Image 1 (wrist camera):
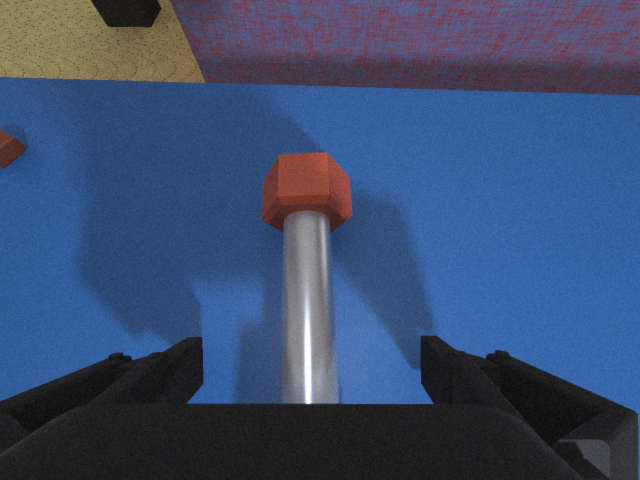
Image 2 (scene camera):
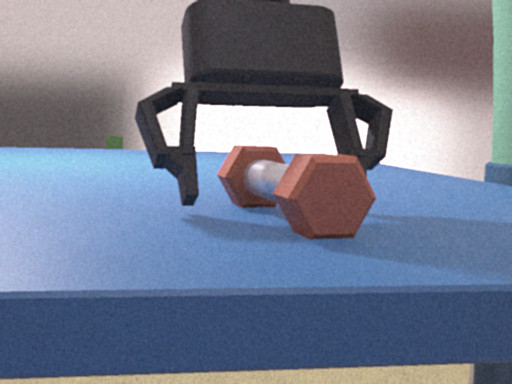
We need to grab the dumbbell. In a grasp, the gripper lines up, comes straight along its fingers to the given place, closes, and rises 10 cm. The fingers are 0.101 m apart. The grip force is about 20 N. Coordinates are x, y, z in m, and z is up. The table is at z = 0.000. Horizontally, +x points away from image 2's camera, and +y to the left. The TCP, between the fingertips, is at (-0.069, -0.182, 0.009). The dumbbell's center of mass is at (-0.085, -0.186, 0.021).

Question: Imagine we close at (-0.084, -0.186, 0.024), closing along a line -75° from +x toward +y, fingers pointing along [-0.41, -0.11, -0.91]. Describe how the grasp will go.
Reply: It's held firmly, and lifts cleanly.
